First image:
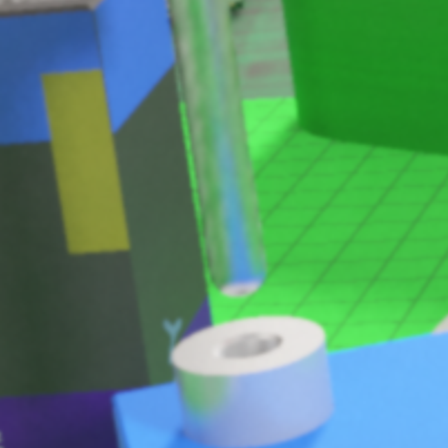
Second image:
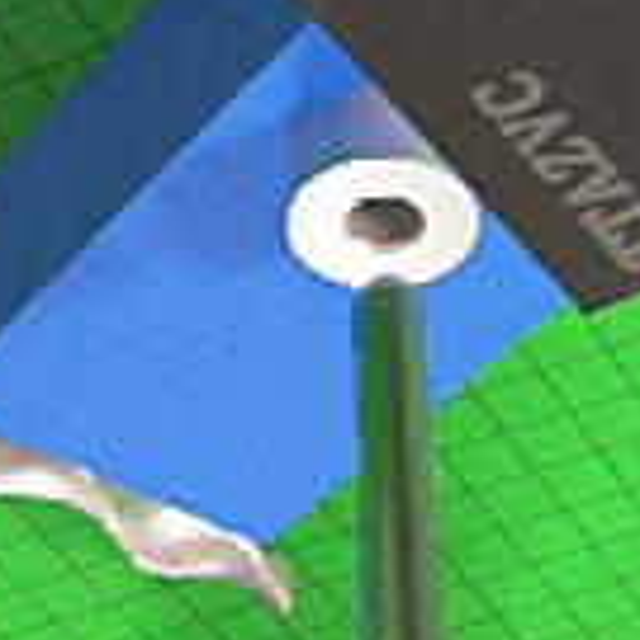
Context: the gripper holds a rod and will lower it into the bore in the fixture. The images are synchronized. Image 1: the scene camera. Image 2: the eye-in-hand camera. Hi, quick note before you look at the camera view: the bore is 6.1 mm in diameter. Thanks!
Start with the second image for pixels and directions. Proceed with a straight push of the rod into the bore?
Yes. It's lined up and straight, so slide it straight in.
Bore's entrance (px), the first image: (248, 345)
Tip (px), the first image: (241, 294)
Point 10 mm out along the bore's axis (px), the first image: (234, 249)
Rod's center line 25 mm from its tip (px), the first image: (205, 50)
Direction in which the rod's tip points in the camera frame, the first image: [0.11, 0.96, 0.24]
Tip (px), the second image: (387, 281)
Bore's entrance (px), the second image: (383, 224)
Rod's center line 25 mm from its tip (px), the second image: (402, 606)
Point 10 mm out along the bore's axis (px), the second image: (388, 334)
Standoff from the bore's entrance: 5.3 mm
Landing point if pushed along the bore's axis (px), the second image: (384, 224)
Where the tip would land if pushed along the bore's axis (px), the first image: (248, 345)
